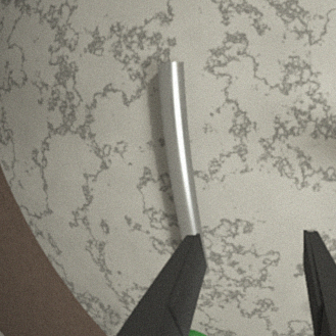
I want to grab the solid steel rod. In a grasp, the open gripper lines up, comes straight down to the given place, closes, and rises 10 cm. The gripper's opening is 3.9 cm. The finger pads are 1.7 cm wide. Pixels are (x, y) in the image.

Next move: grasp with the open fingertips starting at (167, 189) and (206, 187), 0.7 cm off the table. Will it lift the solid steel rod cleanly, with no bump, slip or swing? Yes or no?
Yes
